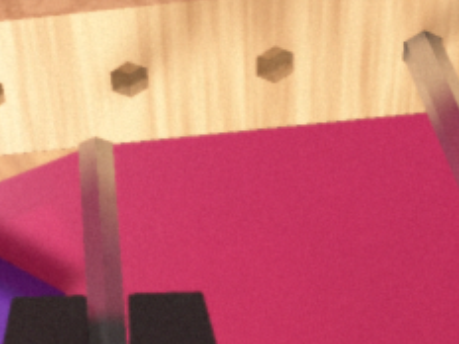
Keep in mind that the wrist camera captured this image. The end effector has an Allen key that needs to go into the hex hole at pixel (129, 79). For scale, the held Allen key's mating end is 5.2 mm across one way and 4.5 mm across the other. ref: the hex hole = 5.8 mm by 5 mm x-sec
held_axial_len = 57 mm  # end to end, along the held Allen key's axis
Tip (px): [95, 147]
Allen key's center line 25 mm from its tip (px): [105, 306]
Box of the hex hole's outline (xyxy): [110, 61, 148, 97]
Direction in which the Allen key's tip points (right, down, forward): [-0.05, -0.86, 0.50]
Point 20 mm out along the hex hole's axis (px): [137, 166]
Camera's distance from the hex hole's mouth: 15.8 cm
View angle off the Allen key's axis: 51°
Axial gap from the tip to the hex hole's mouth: 7.5 mm
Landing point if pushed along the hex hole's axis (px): [93, 116]

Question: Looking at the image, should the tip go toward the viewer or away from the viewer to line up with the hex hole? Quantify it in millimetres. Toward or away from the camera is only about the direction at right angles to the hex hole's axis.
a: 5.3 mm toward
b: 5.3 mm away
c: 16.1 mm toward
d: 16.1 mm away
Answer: a

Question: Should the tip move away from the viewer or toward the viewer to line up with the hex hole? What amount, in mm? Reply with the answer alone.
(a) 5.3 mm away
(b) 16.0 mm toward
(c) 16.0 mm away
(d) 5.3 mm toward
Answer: d

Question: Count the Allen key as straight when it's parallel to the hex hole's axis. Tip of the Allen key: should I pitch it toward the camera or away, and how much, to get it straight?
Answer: Away, 16°

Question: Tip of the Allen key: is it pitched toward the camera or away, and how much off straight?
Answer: Toward, 16°

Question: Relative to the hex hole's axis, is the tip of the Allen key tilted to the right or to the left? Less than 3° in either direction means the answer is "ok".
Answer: ok
